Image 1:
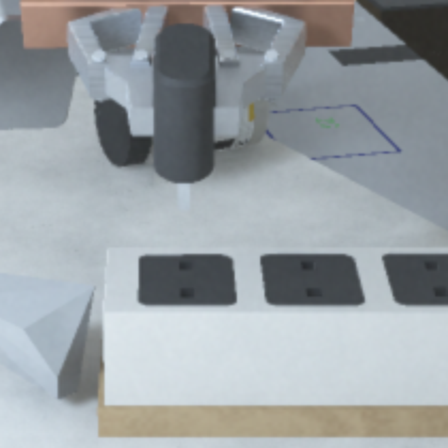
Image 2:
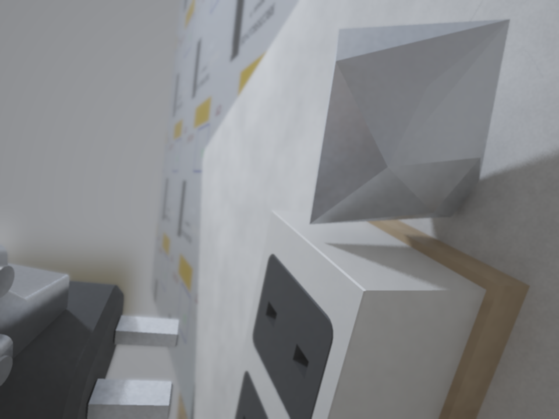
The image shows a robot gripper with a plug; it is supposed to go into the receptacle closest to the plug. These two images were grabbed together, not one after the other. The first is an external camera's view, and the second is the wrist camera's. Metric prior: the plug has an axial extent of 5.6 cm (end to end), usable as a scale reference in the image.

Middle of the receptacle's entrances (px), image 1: (186, 278)
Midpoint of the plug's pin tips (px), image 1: (184, 188)
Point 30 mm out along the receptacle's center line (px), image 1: (186, 202)
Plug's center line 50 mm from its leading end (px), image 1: (184, 67)
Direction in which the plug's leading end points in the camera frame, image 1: [0.03, 0.85, 0.53]
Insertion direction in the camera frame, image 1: [0.02, 0.93, 0.37]
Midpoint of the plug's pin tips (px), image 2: (175, 363)
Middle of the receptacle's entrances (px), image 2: (284, 335)
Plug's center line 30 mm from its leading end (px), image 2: (29, 356)
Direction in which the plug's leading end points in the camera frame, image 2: [0.96, 0.14, 0.24]
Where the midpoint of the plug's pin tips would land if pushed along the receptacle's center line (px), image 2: (297, 353)
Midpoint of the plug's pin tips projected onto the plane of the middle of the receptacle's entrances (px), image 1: (184, 268)

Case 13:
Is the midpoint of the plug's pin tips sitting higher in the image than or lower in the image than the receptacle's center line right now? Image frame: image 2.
Lower

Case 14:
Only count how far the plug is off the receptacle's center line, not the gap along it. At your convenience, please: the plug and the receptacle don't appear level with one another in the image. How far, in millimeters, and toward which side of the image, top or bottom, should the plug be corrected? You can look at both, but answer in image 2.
Toward the top, 5 mm

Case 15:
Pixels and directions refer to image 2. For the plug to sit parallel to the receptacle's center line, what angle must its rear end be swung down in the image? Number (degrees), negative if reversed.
6.6

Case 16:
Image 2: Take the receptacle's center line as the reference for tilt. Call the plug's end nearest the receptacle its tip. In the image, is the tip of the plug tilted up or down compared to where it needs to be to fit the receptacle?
down

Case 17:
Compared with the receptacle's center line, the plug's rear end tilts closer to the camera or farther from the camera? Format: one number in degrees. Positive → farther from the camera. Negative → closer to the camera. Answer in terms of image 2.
8.5

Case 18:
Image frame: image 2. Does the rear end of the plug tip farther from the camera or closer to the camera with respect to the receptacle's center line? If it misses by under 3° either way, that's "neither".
Farther

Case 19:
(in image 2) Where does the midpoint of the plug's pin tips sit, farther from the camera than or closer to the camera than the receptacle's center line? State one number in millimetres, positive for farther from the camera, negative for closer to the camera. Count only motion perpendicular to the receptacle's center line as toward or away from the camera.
-7

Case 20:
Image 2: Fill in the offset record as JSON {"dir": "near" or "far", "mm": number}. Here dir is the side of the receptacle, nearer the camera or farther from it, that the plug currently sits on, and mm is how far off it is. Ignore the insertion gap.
{"dir": "near", "mm": 7}
